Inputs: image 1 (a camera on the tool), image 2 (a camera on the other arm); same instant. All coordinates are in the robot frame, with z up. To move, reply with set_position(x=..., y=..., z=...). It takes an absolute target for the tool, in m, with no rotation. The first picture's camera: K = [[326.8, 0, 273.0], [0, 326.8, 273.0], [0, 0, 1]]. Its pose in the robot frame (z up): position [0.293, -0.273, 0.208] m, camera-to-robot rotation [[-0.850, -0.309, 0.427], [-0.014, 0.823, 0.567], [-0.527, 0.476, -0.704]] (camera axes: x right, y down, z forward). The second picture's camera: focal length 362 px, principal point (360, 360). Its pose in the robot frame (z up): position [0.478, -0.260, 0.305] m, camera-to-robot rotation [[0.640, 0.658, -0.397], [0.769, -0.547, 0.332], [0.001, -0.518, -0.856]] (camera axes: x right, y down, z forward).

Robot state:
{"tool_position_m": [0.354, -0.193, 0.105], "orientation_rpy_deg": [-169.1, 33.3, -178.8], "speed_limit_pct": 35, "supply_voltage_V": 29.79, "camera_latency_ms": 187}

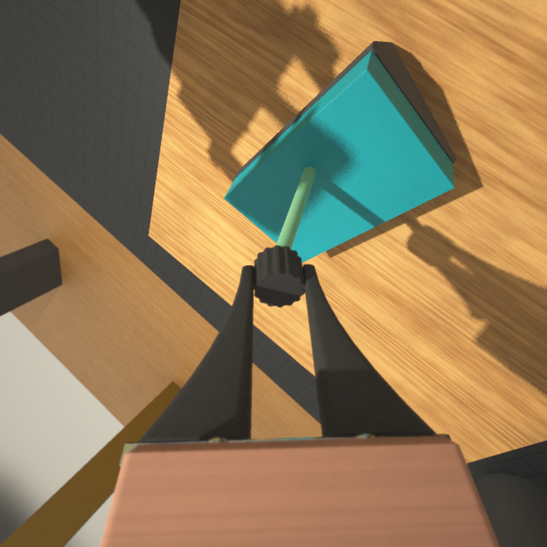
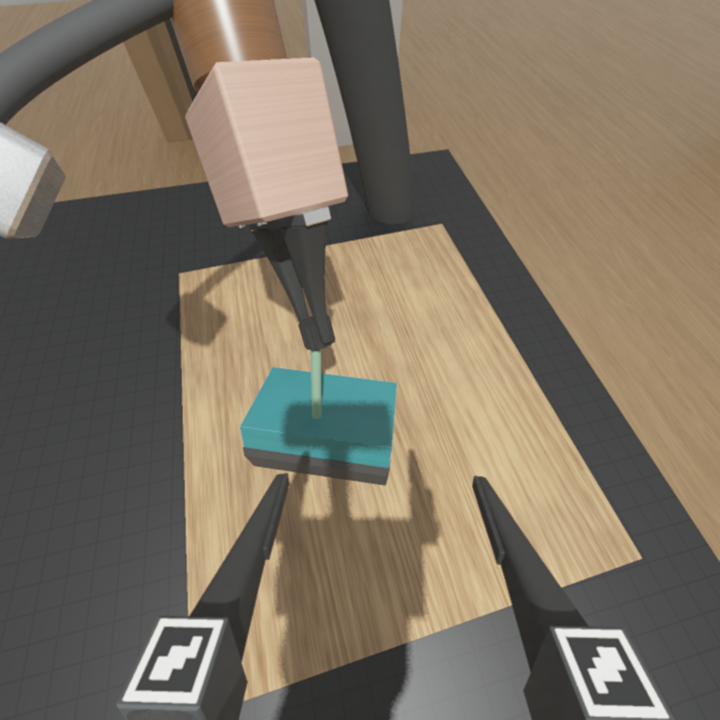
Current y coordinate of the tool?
-0.193
